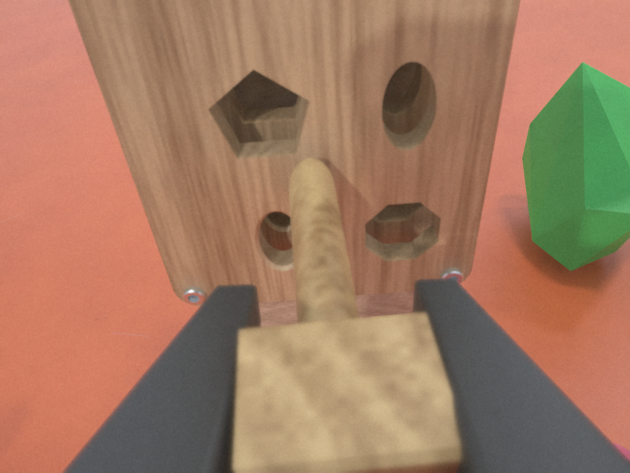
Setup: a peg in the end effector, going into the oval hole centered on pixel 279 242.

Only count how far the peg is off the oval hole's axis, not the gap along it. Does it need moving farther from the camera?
Yes.
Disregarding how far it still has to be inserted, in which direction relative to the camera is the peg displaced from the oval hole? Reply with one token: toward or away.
toward
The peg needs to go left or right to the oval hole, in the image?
Left
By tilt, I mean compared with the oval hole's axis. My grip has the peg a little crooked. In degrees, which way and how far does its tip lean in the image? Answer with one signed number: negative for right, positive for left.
3°
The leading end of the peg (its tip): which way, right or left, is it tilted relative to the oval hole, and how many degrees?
Left, 3°
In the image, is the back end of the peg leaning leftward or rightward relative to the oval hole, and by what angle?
Rightward, 3°
